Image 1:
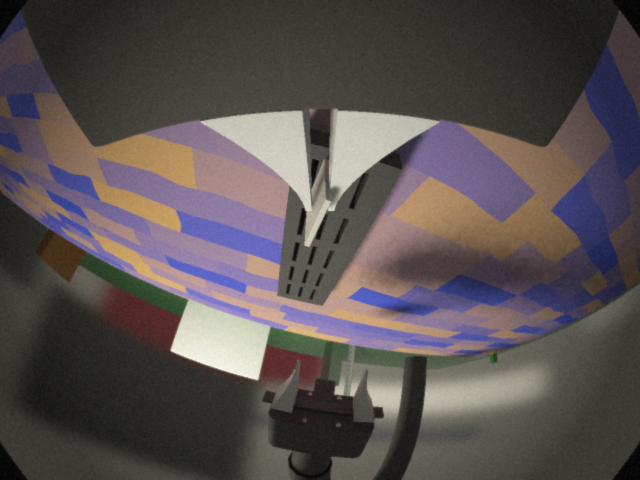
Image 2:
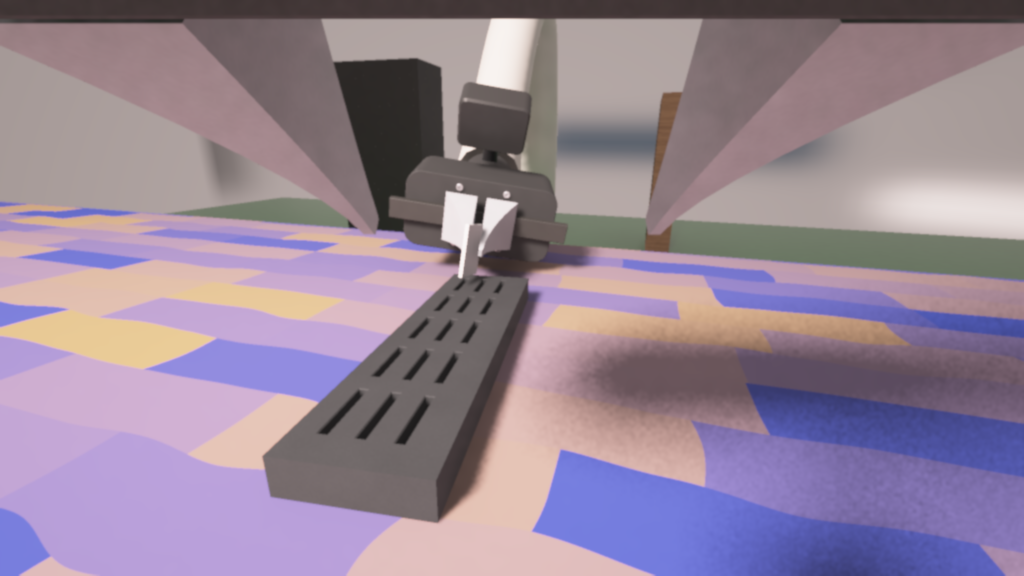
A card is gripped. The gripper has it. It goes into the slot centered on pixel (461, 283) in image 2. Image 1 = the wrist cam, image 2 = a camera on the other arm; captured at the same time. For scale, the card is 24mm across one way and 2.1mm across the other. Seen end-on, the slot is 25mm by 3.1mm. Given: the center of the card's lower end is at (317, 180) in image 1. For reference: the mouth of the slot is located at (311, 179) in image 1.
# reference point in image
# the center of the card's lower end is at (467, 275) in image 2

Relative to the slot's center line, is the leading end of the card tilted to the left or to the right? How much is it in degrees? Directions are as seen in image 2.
Left, 9°
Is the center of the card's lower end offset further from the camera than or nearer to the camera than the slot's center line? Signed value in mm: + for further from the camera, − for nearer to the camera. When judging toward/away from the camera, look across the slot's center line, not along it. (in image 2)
3
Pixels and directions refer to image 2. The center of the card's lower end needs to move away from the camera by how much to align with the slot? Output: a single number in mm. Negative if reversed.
-3
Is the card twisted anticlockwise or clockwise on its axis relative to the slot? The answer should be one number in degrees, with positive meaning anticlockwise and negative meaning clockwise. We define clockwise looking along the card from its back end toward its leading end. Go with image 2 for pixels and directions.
-8
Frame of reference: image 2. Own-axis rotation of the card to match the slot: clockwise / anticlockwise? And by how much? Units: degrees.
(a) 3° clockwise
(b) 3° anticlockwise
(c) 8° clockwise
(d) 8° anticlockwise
d
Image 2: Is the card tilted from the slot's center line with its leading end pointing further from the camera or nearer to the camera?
Nearer
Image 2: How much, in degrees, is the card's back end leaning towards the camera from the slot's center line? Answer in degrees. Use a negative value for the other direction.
-7
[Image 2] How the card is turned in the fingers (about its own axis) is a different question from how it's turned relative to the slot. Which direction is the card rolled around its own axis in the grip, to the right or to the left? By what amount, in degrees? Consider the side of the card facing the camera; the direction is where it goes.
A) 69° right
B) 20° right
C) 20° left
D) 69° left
C
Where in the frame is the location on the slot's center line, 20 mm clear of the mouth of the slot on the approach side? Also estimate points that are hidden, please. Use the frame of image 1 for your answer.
(303, 208)
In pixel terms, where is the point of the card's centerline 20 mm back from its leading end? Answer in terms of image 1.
(317, 205)
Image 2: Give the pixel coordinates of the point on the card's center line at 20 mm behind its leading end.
(472, 243)
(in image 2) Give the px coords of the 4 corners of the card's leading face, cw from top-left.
(458, 277), (473, 273), (476, 273), (461, 277)
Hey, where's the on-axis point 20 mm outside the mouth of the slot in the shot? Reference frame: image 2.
(460, 252)
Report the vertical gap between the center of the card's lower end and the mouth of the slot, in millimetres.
4 mm
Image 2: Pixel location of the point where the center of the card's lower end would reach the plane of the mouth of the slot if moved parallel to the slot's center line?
(467, 282)
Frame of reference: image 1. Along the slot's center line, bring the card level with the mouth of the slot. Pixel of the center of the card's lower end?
(318, 174)
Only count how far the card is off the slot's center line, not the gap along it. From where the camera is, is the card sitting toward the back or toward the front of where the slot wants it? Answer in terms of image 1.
front
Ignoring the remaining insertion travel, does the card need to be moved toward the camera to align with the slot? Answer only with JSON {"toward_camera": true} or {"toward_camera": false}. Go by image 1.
{"toward_camera": false}
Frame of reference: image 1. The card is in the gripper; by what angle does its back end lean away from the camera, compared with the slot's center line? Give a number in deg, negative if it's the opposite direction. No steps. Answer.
-9
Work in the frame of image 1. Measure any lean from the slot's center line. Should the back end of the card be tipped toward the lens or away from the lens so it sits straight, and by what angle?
Away from the lens, 9°
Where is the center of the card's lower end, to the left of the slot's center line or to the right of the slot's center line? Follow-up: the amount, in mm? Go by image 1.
Right, 3 mm
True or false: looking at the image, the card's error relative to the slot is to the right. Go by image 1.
True
